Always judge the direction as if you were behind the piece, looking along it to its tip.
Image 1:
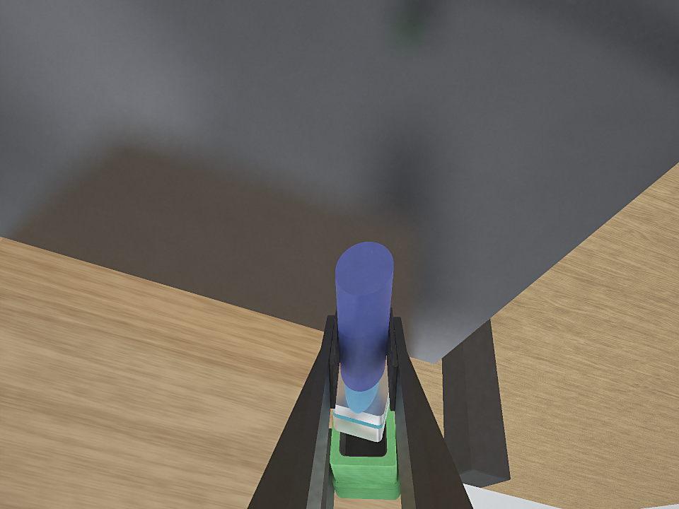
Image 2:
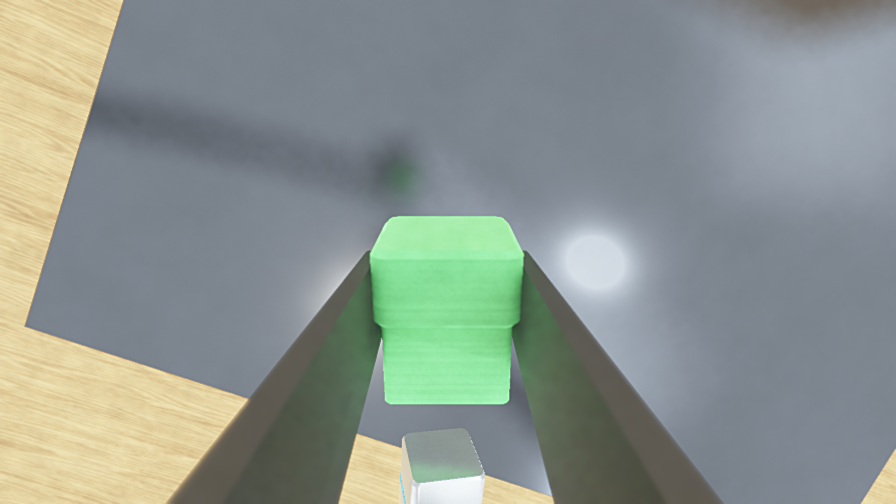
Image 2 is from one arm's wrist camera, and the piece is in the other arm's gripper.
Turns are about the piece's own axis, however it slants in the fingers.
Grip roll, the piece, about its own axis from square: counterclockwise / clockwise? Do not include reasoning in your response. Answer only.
clockwise

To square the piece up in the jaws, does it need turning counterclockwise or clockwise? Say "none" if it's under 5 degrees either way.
counterclockwise
